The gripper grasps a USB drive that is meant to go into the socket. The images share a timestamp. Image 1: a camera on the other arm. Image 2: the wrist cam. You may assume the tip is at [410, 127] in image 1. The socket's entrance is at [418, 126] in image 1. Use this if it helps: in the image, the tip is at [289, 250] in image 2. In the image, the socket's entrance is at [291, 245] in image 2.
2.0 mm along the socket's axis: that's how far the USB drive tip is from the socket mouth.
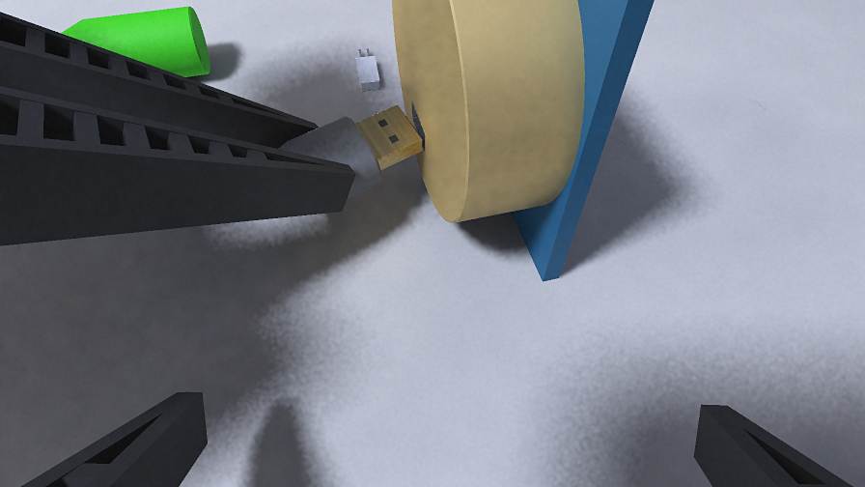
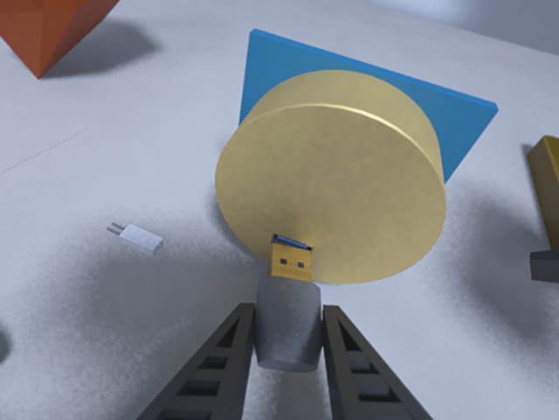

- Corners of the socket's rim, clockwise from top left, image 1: [412, 101], [425, 135], [425, 151], [412, 117]
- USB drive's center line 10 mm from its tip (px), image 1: [372, 144]
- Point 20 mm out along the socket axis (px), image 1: [334, 140]
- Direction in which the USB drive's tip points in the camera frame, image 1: [0.86, -0.45, 0.23]
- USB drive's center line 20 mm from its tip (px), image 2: [288, 314]
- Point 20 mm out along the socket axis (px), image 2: [272, 300]
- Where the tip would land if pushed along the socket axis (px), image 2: [291, 245]
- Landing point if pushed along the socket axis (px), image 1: [418, 126]
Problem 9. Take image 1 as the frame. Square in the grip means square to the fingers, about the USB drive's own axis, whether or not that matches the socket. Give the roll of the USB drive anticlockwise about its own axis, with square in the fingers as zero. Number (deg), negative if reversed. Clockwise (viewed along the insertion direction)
-20
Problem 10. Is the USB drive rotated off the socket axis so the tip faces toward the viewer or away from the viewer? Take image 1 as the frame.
Away
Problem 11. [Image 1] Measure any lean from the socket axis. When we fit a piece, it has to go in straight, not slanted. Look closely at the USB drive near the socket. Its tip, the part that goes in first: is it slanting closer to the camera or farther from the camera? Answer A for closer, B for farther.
B
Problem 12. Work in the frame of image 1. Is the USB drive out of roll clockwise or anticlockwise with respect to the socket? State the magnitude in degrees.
9° clockwise
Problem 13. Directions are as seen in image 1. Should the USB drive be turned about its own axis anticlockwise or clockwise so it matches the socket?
Anticlockwise
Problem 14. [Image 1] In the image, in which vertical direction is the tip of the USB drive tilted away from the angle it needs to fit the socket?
Up
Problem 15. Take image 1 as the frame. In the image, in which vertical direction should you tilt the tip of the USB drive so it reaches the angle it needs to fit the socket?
Down
